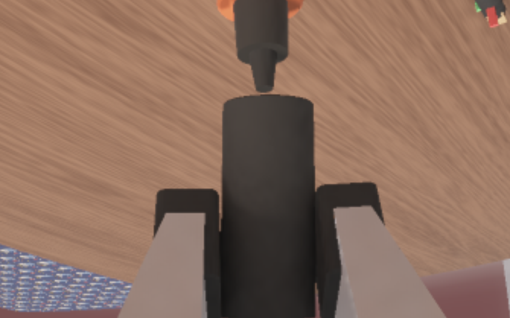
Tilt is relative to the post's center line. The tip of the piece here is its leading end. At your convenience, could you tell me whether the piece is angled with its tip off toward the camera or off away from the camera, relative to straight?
Toward

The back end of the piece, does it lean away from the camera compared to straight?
Yes

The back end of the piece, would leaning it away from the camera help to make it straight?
No

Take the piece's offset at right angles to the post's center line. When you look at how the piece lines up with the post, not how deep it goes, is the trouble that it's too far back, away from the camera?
No

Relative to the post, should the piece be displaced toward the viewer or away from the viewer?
Away from the viewer

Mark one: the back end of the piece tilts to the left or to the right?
left
